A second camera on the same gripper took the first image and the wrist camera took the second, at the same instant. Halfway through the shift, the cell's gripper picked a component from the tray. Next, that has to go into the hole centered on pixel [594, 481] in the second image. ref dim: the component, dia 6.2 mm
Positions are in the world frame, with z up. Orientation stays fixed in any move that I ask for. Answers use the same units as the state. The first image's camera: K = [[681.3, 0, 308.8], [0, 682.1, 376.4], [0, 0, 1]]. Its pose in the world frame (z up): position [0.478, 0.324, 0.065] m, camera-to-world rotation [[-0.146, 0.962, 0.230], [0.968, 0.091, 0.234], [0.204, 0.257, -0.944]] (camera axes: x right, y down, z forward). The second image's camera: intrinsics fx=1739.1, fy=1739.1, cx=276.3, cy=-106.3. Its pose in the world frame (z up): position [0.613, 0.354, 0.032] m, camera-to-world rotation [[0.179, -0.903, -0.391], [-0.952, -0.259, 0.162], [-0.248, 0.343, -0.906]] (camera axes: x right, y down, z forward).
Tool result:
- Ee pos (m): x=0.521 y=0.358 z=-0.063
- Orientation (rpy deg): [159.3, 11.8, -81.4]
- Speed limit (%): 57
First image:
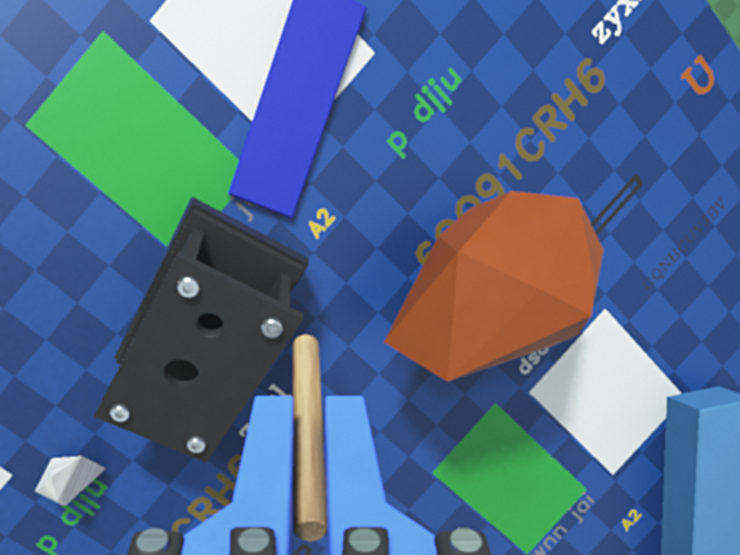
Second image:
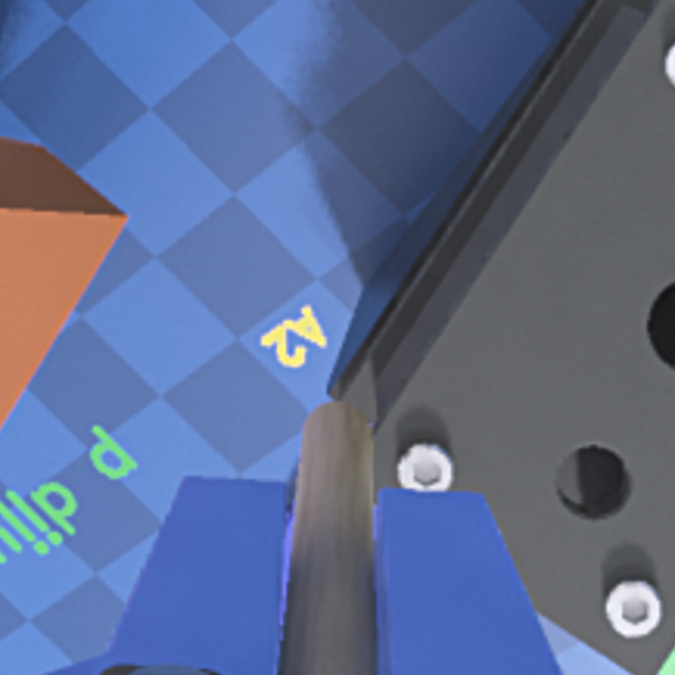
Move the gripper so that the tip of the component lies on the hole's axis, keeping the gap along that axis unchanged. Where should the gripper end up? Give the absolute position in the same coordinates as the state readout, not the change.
x=0.521 y=0.334 z=-0.066
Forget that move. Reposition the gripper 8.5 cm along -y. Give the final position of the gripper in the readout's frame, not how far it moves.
x=0.521 y=0.273 z=-0.063
